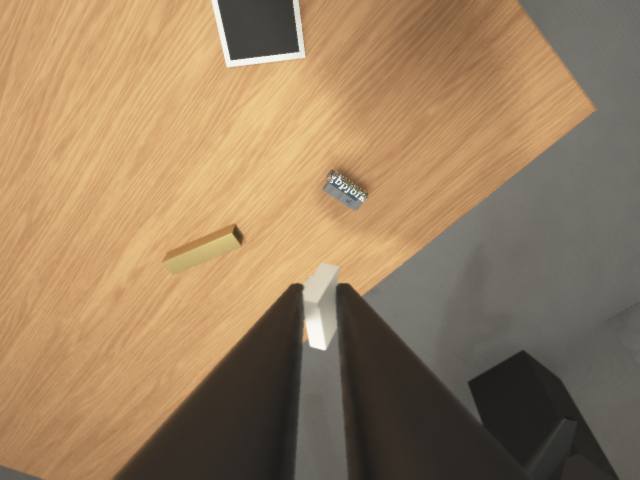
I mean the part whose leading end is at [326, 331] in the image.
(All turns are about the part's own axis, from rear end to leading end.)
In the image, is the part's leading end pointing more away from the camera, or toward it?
away

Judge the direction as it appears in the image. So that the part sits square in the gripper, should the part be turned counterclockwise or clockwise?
counterclockwise

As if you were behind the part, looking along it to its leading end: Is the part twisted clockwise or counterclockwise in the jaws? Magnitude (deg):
clockwise, 23.7°
